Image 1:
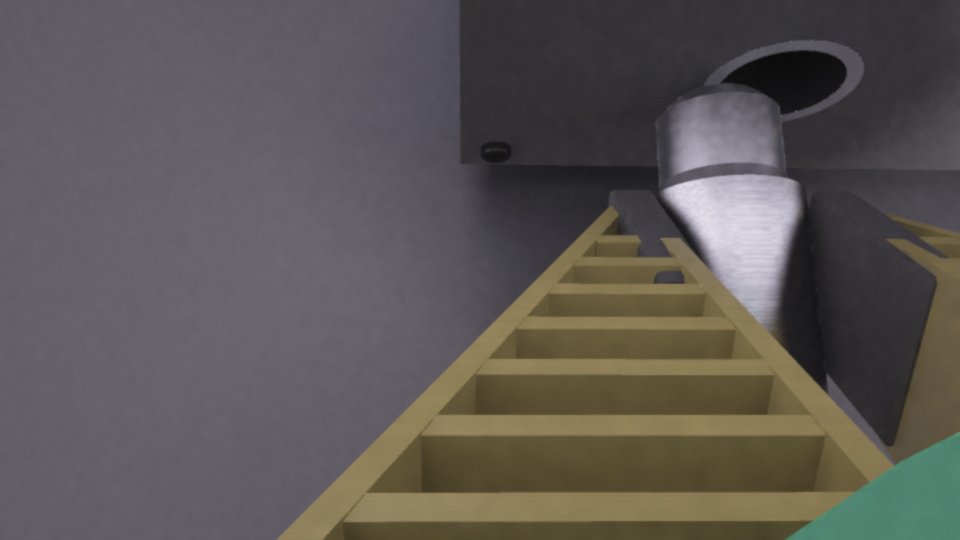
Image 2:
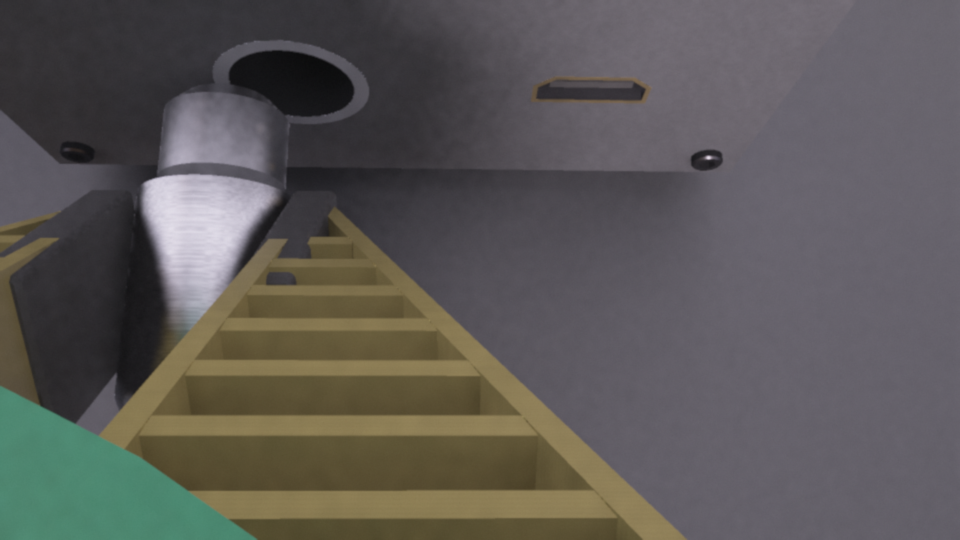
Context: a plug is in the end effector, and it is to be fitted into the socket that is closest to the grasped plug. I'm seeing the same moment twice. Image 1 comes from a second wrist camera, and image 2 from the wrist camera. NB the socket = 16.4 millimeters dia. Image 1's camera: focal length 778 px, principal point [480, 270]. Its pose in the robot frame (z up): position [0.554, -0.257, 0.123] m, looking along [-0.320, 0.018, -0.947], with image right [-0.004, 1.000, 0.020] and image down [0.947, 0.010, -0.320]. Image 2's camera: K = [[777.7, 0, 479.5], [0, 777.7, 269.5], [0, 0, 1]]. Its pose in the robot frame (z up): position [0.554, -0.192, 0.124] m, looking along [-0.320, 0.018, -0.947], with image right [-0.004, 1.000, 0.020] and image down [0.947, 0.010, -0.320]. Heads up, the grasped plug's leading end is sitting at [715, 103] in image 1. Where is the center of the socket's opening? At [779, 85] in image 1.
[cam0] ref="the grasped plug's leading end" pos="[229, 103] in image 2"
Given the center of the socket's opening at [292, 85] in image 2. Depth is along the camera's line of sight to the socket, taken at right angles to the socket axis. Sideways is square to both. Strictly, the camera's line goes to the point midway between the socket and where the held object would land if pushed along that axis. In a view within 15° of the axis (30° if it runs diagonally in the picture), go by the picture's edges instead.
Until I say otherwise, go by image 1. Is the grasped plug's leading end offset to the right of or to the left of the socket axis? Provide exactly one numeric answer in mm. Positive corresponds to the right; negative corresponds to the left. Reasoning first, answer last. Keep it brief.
Tip at [715, 103], socket at [779, 85]
Gap along the axis ≈ 2.0 mm
Pushed straight in, it lands at [713, 89]
Its miss has a component of 66.2 px to the left
Scale that way ≈ 7.97 px/mm
Offset = 66.2 / 7.97 = 8.3 mm
Final answer: -8.3
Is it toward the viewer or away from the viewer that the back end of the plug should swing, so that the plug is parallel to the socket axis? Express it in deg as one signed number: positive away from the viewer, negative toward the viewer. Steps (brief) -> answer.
If it were straight, the plug would be seen about 61° from end-on
It's seen about 65° from end-on
Its back end leans 65 - 61 = 4° away from the viewer, so its tip points toward the viewer
Final answer: -4
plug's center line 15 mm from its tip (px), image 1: [723, 209]
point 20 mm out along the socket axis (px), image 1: [798, 225]
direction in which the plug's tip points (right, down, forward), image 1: [0.00, -0.97, 0.24]
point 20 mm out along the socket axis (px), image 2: [279, 225]
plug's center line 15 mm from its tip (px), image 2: [220, 209]
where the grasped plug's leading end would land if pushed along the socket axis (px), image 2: [231, 89]
